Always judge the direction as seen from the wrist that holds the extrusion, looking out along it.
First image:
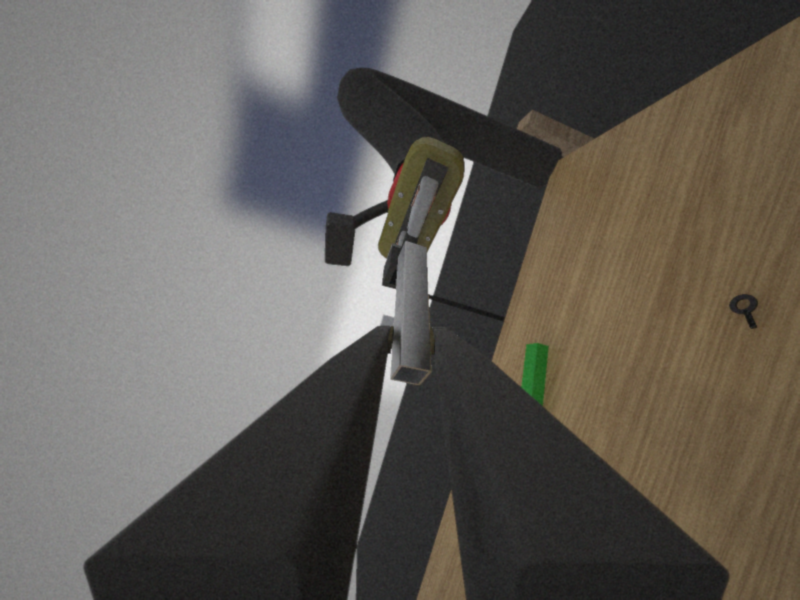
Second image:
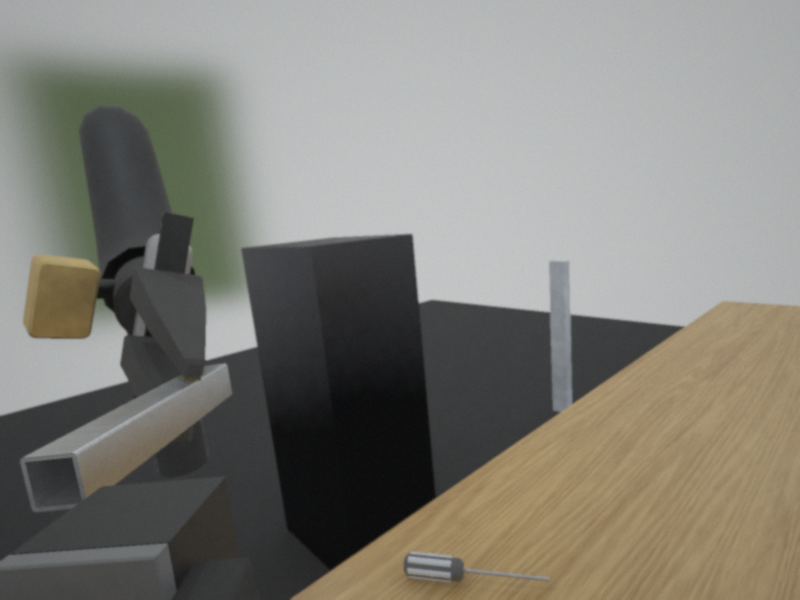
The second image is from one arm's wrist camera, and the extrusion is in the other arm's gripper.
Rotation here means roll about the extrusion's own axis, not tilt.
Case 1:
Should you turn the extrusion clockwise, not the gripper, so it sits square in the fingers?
no
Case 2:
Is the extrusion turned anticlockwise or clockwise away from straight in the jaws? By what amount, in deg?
clockwise, 20°
